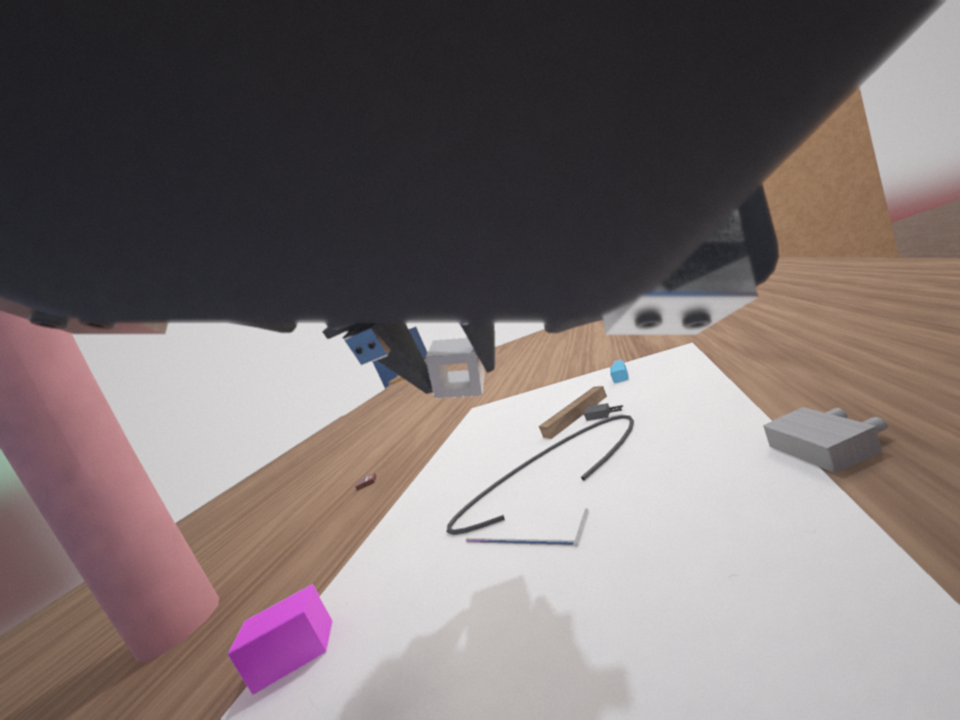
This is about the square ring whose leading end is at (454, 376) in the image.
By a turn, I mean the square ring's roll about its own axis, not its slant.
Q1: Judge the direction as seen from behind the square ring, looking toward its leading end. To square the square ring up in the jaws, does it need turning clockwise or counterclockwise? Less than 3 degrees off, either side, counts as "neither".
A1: clockwise

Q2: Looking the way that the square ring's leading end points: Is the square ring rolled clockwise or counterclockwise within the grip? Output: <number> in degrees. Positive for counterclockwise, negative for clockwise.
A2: 18

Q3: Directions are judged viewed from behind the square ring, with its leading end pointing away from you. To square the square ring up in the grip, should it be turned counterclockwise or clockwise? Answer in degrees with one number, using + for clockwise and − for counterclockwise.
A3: 18

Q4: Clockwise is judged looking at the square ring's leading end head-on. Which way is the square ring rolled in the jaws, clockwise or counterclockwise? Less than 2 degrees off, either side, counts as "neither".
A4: clockwise
